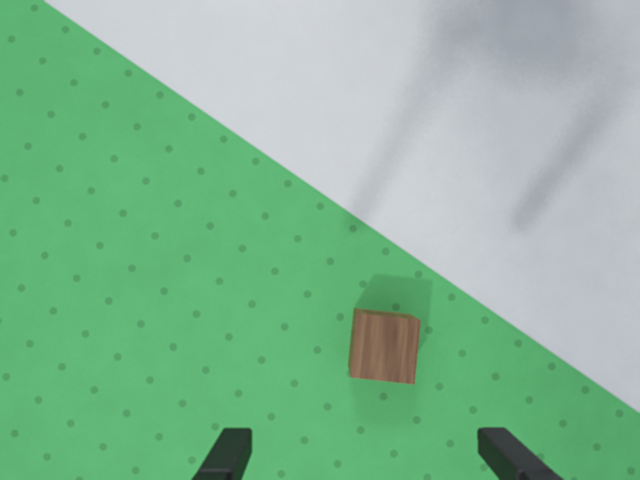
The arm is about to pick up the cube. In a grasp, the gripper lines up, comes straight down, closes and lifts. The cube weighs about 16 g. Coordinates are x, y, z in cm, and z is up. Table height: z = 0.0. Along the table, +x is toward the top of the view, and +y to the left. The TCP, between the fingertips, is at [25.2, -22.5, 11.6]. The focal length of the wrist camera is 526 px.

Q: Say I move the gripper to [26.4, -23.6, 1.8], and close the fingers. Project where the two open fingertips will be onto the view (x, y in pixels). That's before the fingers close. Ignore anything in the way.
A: [302, 346] and [439, 346]

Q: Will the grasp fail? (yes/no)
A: no

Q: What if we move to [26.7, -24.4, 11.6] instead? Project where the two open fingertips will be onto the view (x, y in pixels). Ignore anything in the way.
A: [316, 388] and [540, 387]

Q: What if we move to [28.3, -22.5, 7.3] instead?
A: [268, 319] and [443, 318]
